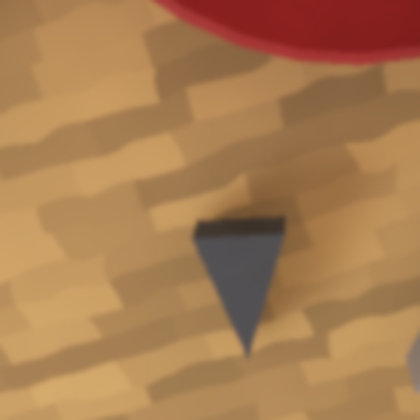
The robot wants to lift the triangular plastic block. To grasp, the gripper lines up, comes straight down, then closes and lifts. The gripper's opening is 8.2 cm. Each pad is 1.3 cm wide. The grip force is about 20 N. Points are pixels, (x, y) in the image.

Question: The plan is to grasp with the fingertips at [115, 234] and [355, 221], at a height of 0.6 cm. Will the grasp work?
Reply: Yes
